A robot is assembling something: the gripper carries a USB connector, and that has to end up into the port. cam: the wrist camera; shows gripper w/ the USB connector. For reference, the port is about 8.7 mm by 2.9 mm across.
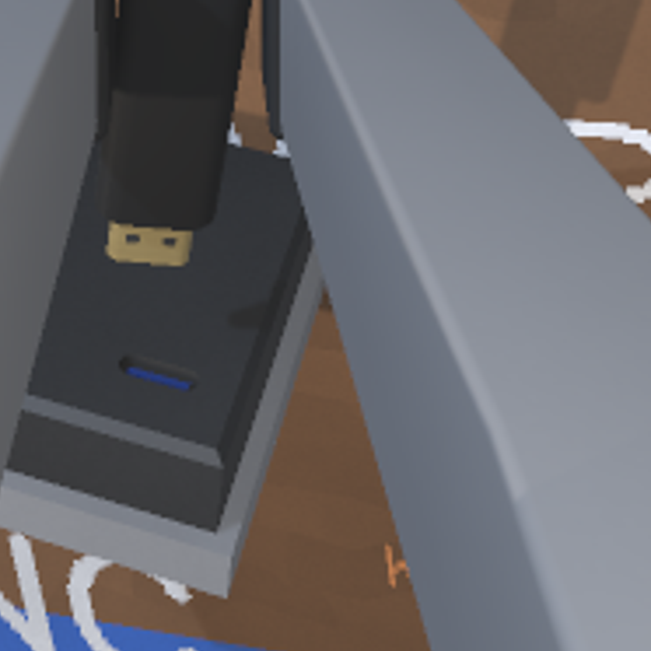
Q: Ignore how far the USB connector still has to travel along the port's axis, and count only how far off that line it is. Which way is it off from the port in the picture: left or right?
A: Left
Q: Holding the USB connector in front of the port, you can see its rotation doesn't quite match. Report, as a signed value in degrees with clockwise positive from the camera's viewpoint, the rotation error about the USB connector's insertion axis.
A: -17.1 degrees
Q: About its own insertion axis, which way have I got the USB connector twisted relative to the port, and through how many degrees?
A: Counterclockwise, through 17.1 degrees.
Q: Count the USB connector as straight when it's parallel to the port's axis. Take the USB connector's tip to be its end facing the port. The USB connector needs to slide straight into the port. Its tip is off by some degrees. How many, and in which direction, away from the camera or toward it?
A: 3.5 degrees, away from the camera.
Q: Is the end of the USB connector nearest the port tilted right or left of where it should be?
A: left
